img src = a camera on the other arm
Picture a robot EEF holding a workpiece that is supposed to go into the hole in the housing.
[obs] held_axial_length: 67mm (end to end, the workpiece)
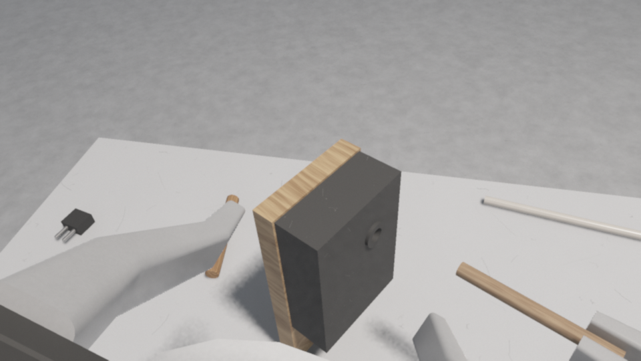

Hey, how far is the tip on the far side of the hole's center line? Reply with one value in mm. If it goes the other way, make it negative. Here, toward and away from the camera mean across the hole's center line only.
-2

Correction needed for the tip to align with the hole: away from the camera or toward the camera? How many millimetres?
2 mm away

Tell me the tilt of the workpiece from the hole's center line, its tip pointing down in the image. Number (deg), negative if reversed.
0
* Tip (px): x=459, y=268
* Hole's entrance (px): x=376, y=235
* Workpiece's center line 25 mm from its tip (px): x=513, y=298
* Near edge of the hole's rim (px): x=373, y=233
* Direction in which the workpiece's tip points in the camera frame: [-0.75, -0.42, 0.51]

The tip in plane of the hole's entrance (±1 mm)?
No
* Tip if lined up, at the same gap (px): x=454, y=280
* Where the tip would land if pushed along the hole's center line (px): x=381, y=224
